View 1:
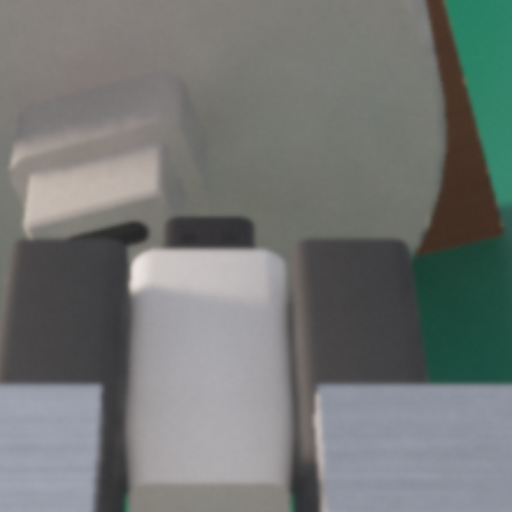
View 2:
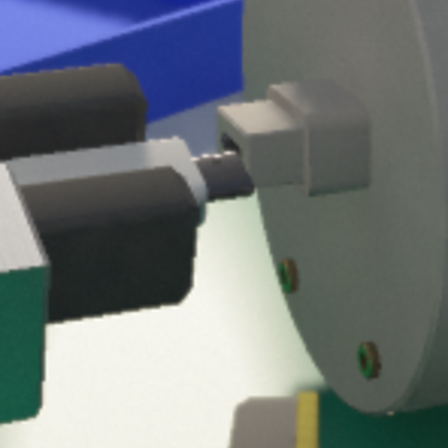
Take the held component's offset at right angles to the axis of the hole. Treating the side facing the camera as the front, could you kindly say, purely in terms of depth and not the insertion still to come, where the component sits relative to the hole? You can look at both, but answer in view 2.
In front of it
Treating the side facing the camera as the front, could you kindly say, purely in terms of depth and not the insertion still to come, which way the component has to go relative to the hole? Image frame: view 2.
Toward the back
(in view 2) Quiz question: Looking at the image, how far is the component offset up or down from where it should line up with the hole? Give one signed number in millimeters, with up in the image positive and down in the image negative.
-4 mm
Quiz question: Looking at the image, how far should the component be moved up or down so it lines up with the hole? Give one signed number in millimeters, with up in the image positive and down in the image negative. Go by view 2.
+4 mm
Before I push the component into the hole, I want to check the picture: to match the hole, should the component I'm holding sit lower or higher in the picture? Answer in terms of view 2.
higher
